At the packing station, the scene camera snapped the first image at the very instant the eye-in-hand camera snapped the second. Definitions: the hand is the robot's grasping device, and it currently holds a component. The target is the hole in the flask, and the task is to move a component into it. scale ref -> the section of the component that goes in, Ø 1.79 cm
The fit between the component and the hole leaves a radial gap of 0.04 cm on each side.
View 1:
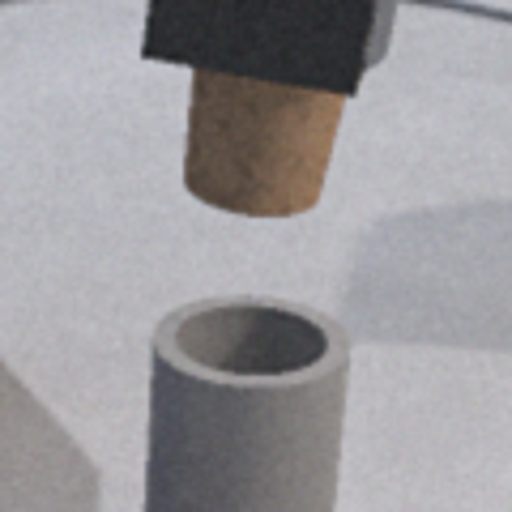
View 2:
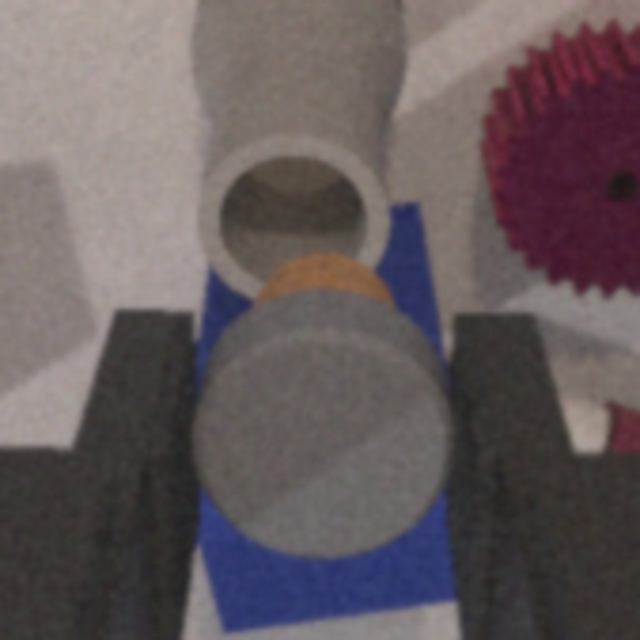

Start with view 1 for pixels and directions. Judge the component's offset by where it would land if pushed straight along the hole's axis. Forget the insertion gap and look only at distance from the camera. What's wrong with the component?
Too close to the camera.

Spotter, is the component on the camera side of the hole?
Yes

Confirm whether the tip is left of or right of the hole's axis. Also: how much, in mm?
left, 1 mm
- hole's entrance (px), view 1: (251, 339)
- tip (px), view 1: (251, 187)
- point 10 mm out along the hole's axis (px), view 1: (257, 265)
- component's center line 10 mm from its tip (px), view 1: (264, 107)
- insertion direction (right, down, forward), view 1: [0.01, 0.84, 0.55]
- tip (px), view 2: (324, 319)
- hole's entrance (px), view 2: (293, 223)
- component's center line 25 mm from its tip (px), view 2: (323, 431)
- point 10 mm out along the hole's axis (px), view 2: (291, 261)
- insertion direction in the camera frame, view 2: [0.00, -0.45, 0.89]
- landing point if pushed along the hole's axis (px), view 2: (323, 229)
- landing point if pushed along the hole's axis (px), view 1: (239, 353)

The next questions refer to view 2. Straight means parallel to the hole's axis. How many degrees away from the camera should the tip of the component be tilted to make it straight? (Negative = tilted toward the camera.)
-5°

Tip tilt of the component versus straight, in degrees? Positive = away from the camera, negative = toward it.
+5°
